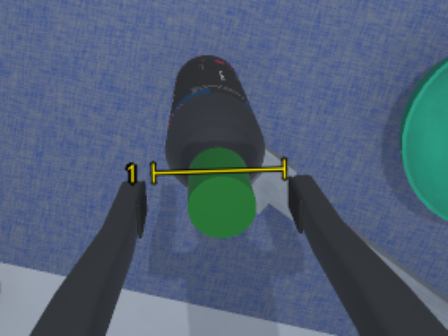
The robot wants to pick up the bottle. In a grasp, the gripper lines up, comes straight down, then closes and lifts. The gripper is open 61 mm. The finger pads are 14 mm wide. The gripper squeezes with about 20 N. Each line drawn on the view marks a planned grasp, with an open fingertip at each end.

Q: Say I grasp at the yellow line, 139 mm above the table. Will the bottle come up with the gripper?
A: Yes
